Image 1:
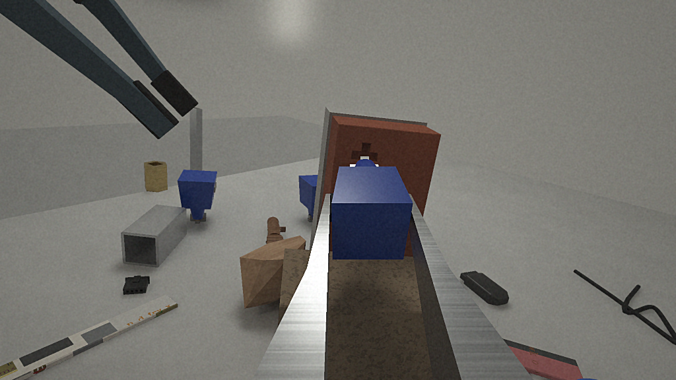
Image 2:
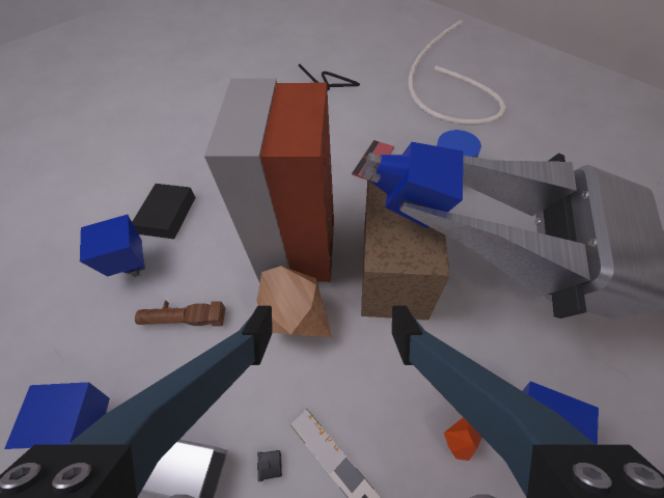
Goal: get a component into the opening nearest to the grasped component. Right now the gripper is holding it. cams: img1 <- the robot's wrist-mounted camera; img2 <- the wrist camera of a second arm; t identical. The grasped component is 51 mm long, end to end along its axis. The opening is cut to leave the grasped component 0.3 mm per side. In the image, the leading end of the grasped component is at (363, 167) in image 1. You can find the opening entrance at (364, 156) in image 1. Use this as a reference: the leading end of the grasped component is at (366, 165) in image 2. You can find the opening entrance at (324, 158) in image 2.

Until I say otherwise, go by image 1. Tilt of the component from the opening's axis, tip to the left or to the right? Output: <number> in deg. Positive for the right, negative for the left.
7
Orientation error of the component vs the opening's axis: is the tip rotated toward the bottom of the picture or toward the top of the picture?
Up
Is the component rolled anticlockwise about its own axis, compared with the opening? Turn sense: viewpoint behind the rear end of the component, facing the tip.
Yes
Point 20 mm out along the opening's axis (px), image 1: (371, 165)
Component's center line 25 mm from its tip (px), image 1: (366, 196)
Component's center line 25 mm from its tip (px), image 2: (405, 178)
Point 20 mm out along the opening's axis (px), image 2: (358, 158)
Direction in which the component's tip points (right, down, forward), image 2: [-0.95, -0.27, -0.19]
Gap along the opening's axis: 24.6 mm
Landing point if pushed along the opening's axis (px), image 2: (324, 165)
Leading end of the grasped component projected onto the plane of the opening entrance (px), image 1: (356, 156)
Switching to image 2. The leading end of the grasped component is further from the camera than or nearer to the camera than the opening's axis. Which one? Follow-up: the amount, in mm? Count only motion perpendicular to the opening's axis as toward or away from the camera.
4.0 mm nearer
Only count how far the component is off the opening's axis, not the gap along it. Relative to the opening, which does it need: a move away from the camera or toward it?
away
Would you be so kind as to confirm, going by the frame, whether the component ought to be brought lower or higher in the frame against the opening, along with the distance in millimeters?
Higher, 4.0 mm
